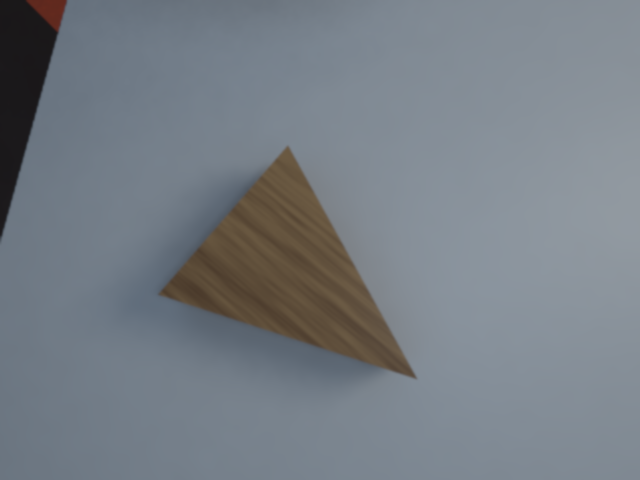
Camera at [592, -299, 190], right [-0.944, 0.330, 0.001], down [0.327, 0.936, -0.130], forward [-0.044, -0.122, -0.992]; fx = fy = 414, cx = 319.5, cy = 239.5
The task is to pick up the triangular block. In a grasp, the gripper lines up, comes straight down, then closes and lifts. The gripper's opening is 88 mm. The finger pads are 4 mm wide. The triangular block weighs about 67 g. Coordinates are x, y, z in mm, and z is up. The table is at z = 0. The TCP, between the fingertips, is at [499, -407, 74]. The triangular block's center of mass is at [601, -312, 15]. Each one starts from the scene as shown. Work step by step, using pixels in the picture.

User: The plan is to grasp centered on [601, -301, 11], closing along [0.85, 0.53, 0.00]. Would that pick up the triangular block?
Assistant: Open fingertips: [233, 380] and [363, 218]
Their height above the table: 11 mm
Way in: clear.
The fingers overlap it by 19 mm from their tips.
Width at the pads: 44 mm
Once gripped, the pads press on it about 20° from head-on.
Weight: about 67 g
Center of mass: [289, 272], 10 mm horizontally from the middle of where it's gripped
The pads can hold that.
Answer: Yes.

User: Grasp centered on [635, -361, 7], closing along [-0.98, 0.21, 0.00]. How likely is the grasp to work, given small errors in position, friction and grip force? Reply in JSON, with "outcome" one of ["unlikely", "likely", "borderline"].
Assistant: Open fingertips: [87, 207] and [282, 184]
Their height above the table: 7 mm
Way in: a finger hits the triangular block at [278, 164].
Answer: {"outcome": "unlikely"}

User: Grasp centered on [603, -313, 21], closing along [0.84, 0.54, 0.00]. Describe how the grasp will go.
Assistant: Open fingertips: [214, 357] and [350, 187]
Their height above the table: 21 mm
Way in: clear.
The fingers overlap it by 10 mm from their tips.
Width at the pads: 53 mm
Once gripped, the pads press on it about 20° from head-on.
Weight: about 67 g
Center of mass: [289, 272], 2 mm horizontally from the middle of where it's gripped
The pads can hold that.
Answer: It's held firmly, and lifts cleanly.

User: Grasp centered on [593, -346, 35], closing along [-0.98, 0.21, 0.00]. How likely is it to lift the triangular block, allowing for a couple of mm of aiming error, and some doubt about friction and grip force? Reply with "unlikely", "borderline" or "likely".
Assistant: Open fingertips: [164, 191] and [392, 165]
Their height above the table: 35 mm
Way in: clear.
Between the pads: nothing. They close 4 mm short of it.
Answer: unlikely

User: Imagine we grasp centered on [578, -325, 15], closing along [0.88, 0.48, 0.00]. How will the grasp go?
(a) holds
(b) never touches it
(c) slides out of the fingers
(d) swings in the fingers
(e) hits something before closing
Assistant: Open fingertips: [262, 302] and [399, 152]
Their height above the table: 15 mm
Way in: a finger hits the triangular block at [259, 308].
Answer: e
